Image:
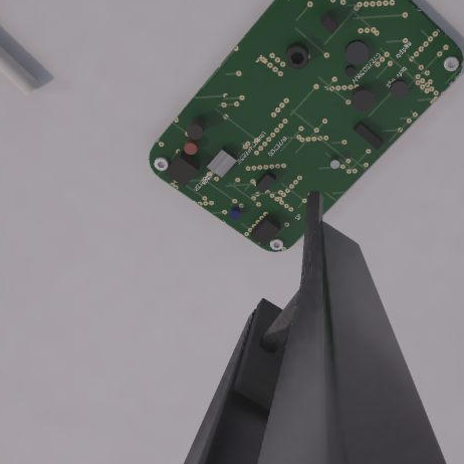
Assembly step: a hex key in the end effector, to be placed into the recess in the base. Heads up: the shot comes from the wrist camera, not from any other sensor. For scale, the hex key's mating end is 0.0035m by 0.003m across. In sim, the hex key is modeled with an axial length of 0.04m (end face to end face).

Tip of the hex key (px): (315, 196)
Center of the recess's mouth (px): (297, 58)
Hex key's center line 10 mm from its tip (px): (314, 216)
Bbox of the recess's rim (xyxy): [290, 52, 303, 64]
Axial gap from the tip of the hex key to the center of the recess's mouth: 7.73 cm
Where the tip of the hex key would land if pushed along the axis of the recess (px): (306, 82)
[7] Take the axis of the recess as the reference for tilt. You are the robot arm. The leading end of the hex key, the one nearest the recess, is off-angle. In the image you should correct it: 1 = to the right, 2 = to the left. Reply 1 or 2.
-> 2
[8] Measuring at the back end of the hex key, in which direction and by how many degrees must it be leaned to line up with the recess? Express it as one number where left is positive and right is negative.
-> -3°
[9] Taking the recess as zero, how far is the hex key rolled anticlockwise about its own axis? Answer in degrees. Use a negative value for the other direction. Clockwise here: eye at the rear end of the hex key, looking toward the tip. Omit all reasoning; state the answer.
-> 7
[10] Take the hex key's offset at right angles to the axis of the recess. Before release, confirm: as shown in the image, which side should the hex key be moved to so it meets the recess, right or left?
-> Left
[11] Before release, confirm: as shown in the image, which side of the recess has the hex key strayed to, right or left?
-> Right
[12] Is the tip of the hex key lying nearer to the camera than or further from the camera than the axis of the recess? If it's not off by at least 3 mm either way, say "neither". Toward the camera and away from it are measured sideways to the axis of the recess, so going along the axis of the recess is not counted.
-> Further
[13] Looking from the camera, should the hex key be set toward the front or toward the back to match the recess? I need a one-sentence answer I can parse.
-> It should be set toward the front.
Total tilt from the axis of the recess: 5 deg
